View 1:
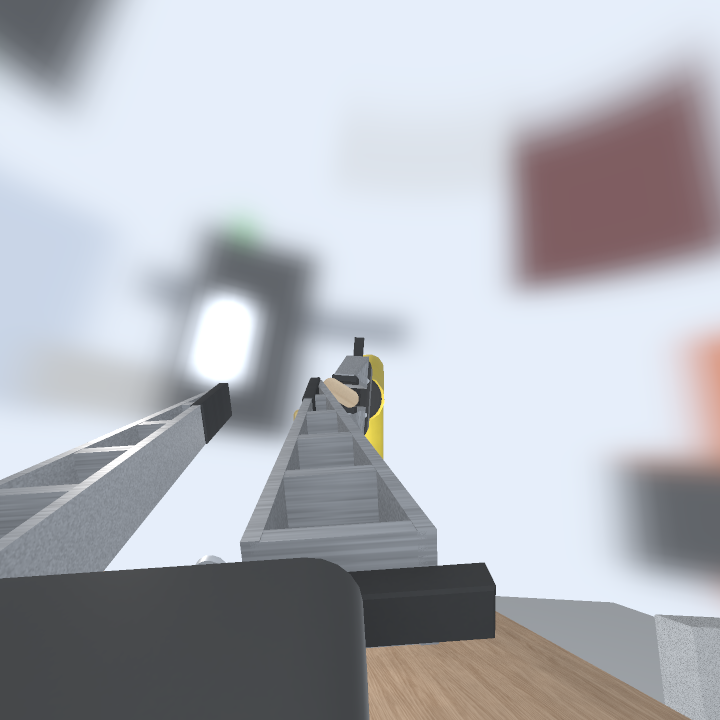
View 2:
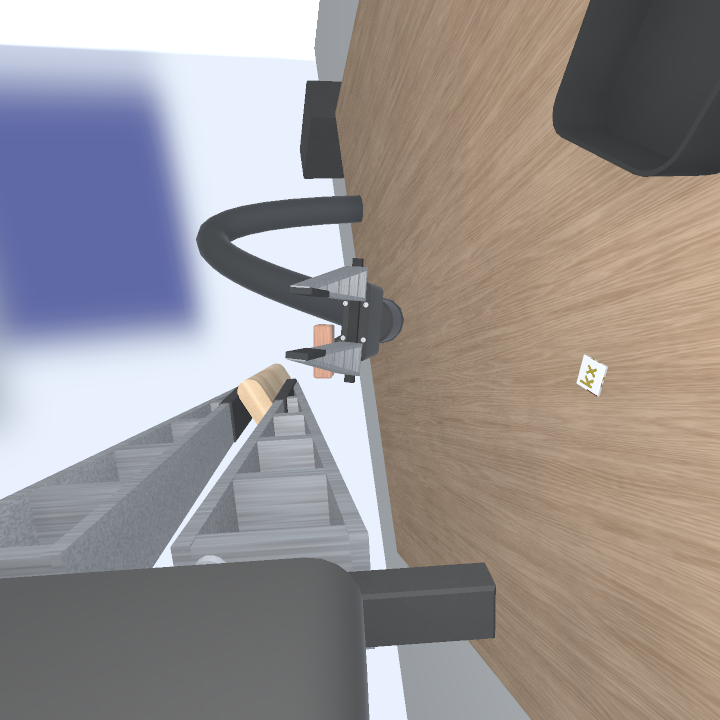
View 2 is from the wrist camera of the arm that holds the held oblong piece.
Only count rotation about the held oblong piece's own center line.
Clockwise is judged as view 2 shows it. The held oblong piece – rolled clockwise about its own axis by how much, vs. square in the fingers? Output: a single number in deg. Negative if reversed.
-28
